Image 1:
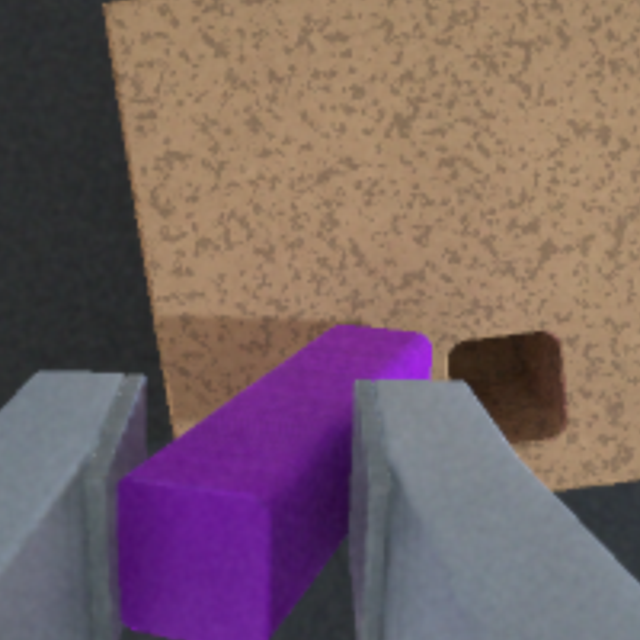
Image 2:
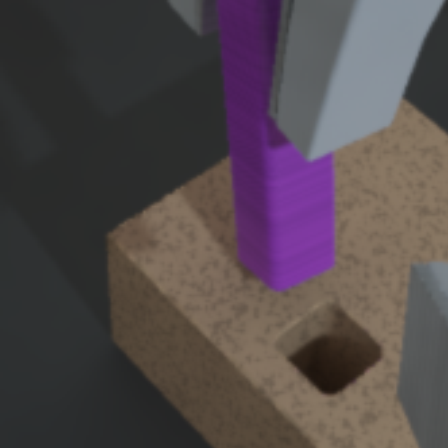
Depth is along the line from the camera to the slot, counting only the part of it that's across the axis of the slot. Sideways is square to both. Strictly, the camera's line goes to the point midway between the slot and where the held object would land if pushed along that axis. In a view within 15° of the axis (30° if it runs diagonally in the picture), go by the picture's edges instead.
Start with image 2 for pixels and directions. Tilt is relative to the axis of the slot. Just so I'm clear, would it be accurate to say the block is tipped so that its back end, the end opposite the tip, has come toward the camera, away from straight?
No
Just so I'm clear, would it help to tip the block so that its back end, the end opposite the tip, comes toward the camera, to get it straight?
Yes
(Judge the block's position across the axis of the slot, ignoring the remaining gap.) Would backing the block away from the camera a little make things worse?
Yes
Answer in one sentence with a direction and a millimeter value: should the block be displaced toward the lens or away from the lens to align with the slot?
It should be displaced 14.0 mm toward the lens.
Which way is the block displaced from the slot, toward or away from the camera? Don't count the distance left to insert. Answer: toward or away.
away
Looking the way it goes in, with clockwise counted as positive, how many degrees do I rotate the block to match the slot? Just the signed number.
-9
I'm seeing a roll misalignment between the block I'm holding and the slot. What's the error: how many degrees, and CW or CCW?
9° CW
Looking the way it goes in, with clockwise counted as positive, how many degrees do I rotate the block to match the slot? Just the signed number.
-9
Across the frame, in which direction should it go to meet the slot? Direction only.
right
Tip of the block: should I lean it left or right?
Left.
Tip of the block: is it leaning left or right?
Right.
